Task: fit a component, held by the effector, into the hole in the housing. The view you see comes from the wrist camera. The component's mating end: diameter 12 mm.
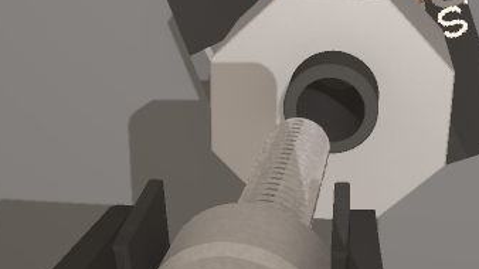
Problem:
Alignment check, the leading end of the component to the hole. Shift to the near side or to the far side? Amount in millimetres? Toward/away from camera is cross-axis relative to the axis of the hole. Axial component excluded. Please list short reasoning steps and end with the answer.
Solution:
Tip at x=299, y=145, hole at x=330, y=110
Gap along the axis ≈ 8.4 mm
Pushed straight in, it lands at x=303, y=129
Its miss has a component of 24.0 px to the far side
Scale that way ≈ 4.76 px/mm
Offset = 24.0 / 4.76 = 5.0 mm
=> 5.0 mm to the near side
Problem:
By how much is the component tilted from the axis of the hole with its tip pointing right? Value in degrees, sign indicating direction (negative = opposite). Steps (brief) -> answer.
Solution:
Tip at x=299, y=145
30 mm back along its center line: x=272, y=221
If it were straight, that would be at x=279, y=223
The difference has a component of 7.4 px left
At about 6.65 px/mm, that's 7.4 / 6.65 = 1.1 mm
Its back end leans asin(1.1 / 30) = 2° that way, so its tip points right
=> 2
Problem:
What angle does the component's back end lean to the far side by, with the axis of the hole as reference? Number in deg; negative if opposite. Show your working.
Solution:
If it were straight, the component would be seen about 24° from end-on
It's seen about 24° from end-on
Its back end leans 24 - 24 = 0°
=> 0
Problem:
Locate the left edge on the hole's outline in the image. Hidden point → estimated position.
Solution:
x=296, y=102
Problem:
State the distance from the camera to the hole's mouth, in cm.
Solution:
15.1 cm
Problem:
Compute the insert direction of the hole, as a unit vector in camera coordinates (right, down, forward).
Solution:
[0.04, -0.27, 0.96]
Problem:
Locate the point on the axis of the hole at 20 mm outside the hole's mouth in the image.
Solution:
x=323, y=151
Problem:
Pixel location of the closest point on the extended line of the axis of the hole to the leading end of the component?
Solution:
x=327, y=126
